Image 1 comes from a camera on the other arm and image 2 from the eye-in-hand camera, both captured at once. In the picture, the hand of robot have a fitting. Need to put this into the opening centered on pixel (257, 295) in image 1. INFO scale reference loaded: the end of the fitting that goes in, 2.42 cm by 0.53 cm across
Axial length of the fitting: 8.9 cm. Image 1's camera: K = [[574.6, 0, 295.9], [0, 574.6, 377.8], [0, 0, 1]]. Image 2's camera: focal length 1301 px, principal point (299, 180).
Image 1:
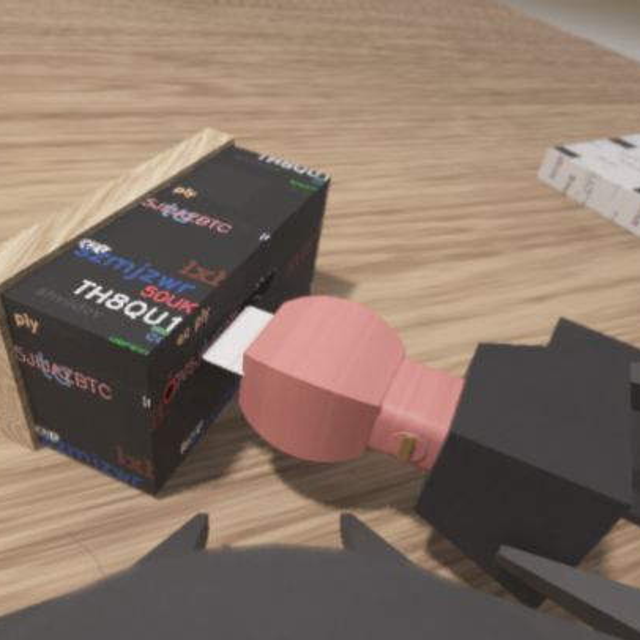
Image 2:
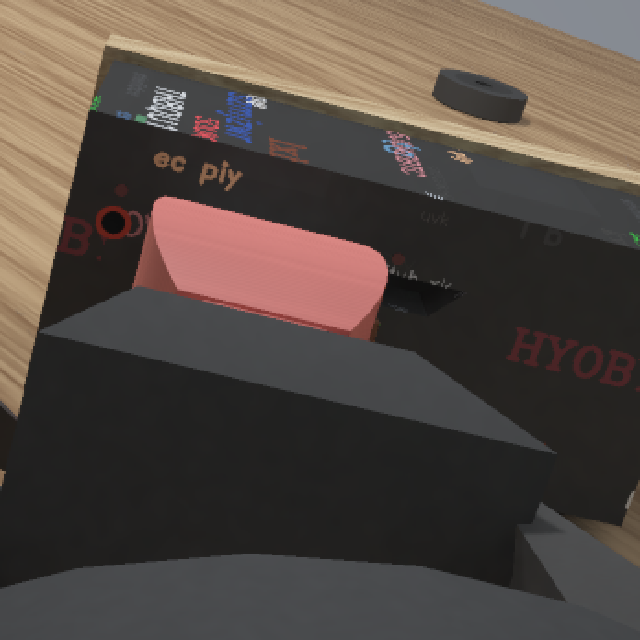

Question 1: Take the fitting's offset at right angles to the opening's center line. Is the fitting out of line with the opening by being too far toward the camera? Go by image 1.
Yes

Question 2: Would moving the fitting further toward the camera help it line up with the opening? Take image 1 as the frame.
No
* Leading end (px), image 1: (225, 338)
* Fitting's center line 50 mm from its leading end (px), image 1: (412, 412)
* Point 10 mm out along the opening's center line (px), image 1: (288, 306)
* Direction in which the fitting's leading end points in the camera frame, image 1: [-0.91, -0.36, 0.21]
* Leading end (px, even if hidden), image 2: (249, 250)
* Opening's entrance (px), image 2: (387, 290)
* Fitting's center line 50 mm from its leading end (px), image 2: (247, 394)
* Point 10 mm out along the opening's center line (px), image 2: (394, 314)
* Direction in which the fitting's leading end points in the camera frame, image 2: [-0.03, -0.30, 0.95]
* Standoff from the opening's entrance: 2.6 mm
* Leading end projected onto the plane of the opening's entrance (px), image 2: (249, 244)
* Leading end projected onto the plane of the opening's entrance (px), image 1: (216, 334)
